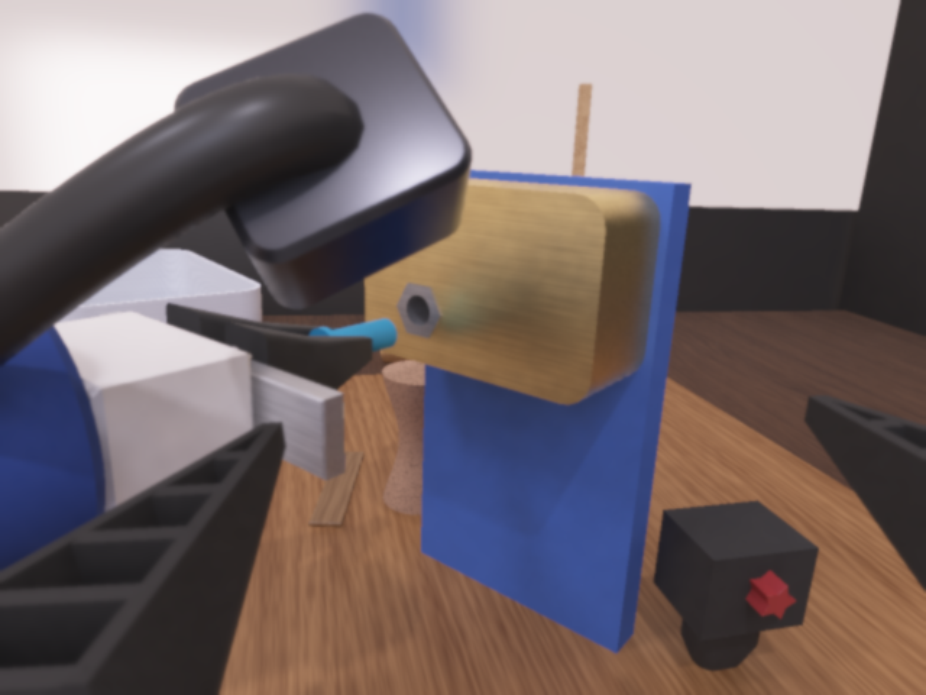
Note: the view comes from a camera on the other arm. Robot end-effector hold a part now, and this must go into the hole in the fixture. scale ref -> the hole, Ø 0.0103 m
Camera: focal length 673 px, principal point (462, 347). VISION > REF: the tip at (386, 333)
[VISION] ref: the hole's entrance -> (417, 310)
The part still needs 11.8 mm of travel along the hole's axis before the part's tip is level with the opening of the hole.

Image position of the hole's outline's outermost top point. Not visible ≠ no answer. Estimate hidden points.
(414, 295)
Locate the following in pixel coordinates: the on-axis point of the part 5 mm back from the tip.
(375, 335)
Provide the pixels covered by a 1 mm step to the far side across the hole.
2.2
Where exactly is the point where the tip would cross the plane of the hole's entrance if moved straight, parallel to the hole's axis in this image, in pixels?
(411, 326)
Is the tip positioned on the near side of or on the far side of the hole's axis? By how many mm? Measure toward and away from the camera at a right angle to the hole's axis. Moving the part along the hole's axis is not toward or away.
4.4 mm to the far side
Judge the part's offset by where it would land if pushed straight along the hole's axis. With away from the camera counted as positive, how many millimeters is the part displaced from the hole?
4.4 mm
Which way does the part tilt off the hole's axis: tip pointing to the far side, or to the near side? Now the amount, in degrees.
0°
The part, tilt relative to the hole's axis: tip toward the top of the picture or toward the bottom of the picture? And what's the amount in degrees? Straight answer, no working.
0°
